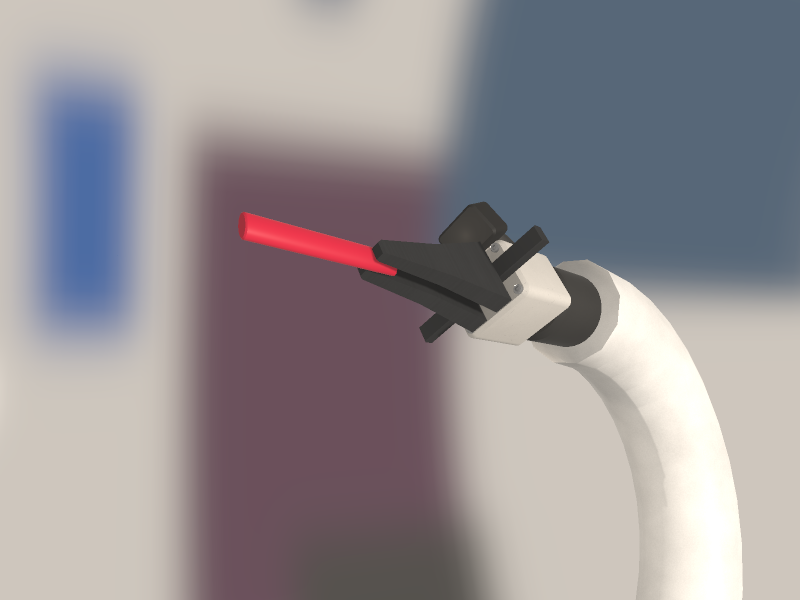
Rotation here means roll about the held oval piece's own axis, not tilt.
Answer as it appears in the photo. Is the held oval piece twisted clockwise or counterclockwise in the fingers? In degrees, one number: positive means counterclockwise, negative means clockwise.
-21

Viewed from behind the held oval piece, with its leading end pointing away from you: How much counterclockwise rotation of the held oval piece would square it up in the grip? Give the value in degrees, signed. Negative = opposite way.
-21

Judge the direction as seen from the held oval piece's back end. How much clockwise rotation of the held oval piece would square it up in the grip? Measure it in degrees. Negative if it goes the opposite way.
21
